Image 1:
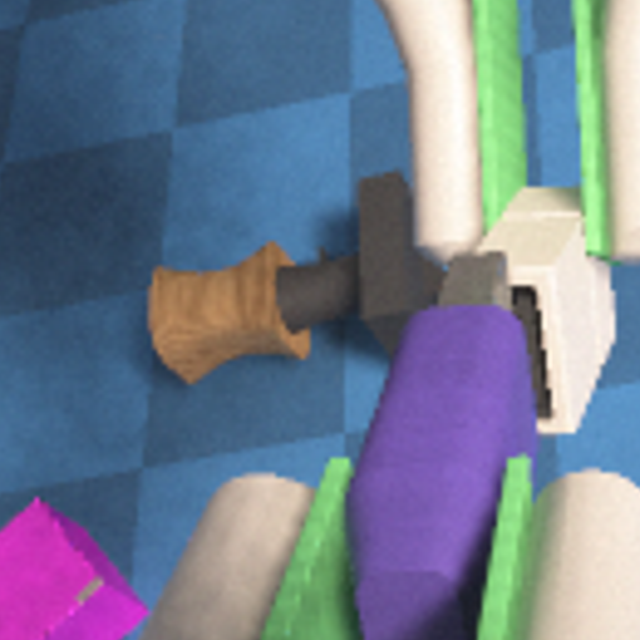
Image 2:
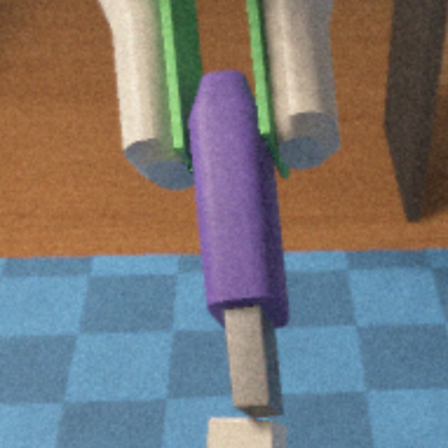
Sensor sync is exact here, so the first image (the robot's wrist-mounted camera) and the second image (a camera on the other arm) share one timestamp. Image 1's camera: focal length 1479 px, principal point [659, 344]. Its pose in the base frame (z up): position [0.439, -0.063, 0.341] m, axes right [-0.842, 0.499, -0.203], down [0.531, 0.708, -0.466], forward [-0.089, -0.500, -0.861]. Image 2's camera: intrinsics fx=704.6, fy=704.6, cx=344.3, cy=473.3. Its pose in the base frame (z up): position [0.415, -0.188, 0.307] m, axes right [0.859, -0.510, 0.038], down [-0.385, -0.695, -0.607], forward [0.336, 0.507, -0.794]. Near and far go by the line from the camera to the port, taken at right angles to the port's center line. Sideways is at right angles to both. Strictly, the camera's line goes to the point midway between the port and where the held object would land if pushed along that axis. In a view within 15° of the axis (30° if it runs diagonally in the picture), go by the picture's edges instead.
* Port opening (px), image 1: [518, 355]
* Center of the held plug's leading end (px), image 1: [487, 319]
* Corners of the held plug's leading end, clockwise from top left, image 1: [450, 253], [506, 249], [524, 382], [470, 386]
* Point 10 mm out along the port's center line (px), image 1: [489, 407]
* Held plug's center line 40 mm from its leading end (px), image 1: [418, 616]
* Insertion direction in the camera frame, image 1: [0.13, -0.40, 0.91]
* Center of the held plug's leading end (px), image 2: [260, 411]
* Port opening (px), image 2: [250, 421]
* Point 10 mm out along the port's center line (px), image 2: [253, 346]
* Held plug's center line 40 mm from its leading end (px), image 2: [229, 105]
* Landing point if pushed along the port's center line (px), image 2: [259, 420]
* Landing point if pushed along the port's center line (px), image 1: [491, 314]
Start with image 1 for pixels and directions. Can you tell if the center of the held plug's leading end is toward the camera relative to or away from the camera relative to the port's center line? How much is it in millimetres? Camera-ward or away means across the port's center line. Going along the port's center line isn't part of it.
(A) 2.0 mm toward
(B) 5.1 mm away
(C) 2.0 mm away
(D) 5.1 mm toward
A
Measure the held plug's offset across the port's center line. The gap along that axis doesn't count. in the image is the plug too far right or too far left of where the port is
too far left
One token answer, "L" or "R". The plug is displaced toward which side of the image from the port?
L
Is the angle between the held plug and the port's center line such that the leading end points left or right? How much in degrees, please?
Left, 8°
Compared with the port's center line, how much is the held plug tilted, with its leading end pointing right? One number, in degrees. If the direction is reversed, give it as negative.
-8
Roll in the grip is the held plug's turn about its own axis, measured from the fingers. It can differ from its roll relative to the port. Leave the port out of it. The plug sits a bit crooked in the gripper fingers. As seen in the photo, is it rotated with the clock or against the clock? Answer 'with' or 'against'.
against
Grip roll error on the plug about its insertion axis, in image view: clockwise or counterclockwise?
counterclockwise
